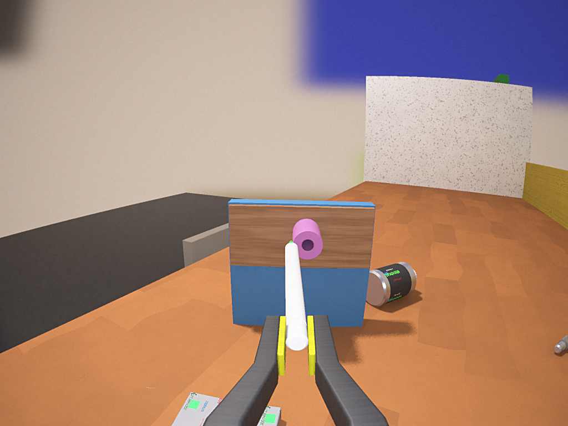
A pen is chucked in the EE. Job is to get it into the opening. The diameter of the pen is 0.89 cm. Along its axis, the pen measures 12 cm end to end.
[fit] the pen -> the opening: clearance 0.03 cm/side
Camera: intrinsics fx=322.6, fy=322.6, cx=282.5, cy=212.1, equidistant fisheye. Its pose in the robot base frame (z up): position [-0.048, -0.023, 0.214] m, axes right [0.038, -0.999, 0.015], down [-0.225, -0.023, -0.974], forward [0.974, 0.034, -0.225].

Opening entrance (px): [307, 245]
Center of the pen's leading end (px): [291, 240]
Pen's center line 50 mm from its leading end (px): [292, 269]
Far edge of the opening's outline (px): [307, 251]
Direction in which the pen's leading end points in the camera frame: [0.00, -0.26, 0.97]
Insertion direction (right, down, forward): [0.04, -0.22, 0.97]
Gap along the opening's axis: 13 mm
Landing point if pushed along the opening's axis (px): [291, 235]

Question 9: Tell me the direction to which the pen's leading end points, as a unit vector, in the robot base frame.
[1.00, 0.04, 0.03]

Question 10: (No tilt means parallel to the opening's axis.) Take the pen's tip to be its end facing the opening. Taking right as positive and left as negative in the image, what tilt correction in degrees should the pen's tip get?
1.9°

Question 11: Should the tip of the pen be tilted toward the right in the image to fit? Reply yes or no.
yes

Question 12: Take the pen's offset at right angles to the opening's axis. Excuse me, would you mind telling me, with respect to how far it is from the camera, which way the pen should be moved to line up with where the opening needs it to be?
Farther from the camera

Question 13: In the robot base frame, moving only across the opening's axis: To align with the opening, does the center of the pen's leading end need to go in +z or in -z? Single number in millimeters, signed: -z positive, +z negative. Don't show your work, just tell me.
8

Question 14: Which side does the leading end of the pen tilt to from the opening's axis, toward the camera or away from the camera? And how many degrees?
Toward, 1.9°

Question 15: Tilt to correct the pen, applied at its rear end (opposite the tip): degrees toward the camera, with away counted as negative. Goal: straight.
1.9°

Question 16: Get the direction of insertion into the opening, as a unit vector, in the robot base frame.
[1.00, 0.00, 0.00]
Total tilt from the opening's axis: 2.7°
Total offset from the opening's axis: 15 mm
